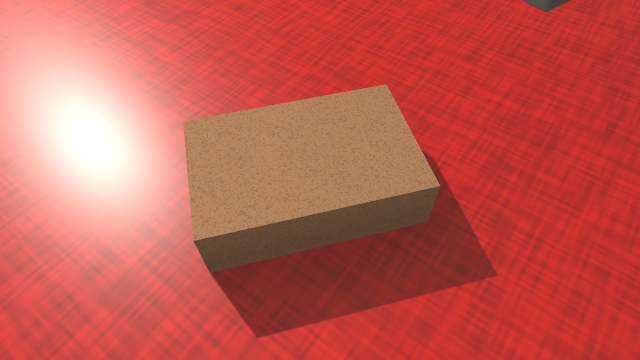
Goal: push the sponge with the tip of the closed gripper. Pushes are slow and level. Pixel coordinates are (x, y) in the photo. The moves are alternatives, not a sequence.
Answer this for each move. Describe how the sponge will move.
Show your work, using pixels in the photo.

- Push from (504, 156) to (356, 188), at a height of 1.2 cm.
Center of mass: (304, 171)
Looking along the push, its line passes 1.4 cm left of the center of mass.
Pushing on the left turns it clockwise.
Answer: It slides, and turns clockwise by about 10° (seen from above).

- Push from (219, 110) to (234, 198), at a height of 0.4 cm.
Center of mass: (304, 171)
Looking along the push, its line passes 3.3 cm right of the center of mass.
Pushing on the right turns it counterclockwise.
Answer: It slides, and turns counterclockwise by about 30° (seen from above).

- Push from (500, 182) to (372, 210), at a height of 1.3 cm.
Center of mass: (304, 171)
Looking along the push, its line passes 2.7 cm left of the center of mass.
Pushing on the left turns it clockwise.
Answer: It slides, and turns clockwise by about 15° (seen from above).
